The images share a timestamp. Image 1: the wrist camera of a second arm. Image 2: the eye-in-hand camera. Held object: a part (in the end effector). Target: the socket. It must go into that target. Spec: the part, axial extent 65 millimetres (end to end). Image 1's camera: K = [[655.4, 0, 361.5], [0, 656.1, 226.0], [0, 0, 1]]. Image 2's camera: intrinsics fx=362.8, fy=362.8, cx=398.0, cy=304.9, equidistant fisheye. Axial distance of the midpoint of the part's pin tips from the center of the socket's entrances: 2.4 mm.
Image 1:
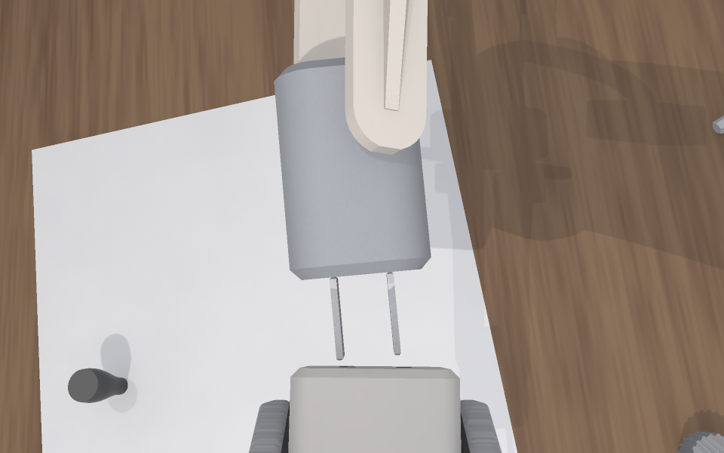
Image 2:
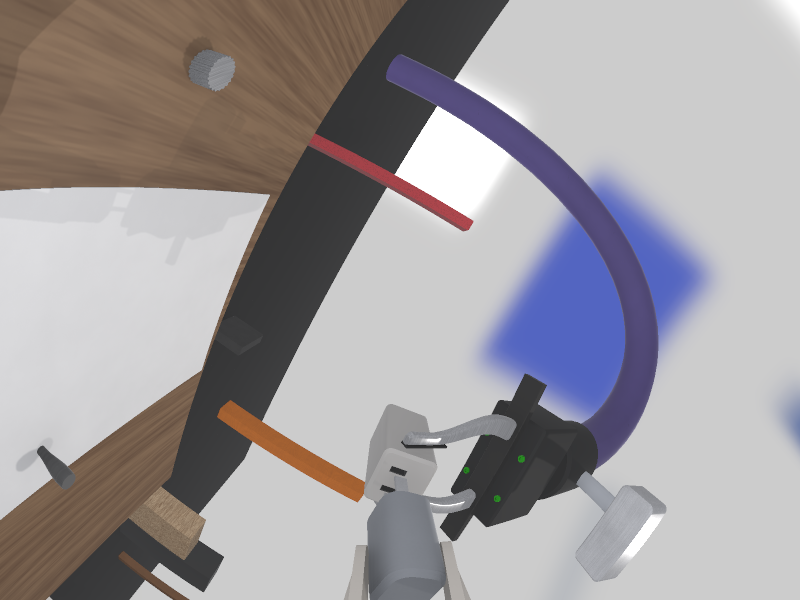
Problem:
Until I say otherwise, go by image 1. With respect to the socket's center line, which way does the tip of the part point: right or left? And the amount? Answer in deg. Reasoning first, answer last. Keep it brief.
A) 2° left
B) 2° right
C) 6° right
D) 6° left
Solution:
Tip at (369, 356)
50 mm back along its center line: (349, 136)
If it were straight, that would be at (370, 141)
The difference has a component of 21.0 px left
At about 4.28 px/mm, that's 21.0 / 4.28 = 4.9 mm
Its tail end leans asin(4.9 / 50) = 6° that way, so its tip points right
Final answer: C
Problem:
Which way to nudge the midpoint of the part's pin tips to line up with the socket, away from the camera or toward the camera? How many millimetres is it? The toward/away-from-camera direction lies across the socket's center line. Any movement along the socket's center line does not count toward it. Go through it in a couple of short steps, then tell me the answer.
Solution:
Image 1: tip at (369, 356), socket at (375, 367)
Image 2: tip at (394, 486), socket at (393, 480)
Let g be the gap along the axis, d the offset away from image 1's camera, and s the offset to the right in image 1
s ≈ -1.5 mm
In image 1 it looks 2.4 mm out along the axis: 1.0 g + 0.02 d = 2.4
In image 2 it looks 0.8 mm across the axis (right is positive): -0.92 d + 0.39 s = 0.8
Solving: g = 2.4 mm, d = -1.5 mm
Final answer: Away, 1.5 mm
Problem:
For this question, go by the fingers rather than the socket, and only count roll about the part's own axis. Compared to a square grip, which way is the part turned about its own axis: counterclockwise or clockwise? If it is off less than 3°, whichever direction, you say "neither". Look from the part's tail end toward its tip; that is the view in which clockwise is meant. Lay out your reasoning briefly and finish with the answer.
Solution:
Across its tip, its midline runs from (337, 359) to (400, 353)
Square in the fingers, that would run from (340, 360) to (396, 351)
So it's rolled about 27° clockwise
Final answer: Clockwise
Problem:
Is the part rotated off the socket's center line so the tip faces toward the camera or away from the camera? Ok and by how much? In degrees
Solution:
Away, 7°
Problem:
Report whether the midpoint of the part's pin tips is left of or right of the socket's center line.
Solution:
Left
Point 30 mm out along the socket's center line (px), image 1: (376, 235)
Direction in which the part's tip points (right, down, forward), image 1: [0.09, 0.99, -0.07]
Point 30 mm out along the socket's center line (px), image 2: (393, 517)
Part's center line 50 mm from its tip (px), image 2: (404, 565)
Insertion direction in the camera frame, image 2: [-0.02, -0.11, 0.99]
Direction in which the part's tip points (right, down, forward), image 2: [-0.08, -0.24, 0.97]
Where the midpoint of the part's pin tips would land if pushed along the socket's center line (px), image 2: (394, 483)
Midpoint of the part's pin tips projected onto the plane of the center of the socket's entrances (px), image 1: (369, 367)
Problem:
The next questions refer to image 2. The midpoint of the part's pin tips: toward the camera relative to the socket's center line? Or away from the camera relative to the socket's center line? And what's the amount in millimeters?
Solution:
Away, 2.0 mm
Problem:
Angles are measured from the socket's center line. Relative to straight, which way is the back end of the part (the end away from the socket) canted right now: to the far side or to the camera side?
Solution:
Far side
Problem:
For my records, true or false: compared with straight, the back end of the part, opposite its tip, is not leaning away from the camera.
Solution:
False
